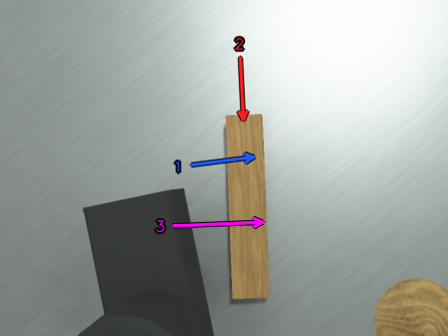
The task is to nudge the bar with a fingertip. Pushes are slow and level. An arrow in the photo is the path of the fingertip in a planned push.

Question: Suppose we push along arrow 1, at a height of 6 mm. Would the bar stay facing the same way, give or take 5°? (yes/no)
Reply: no
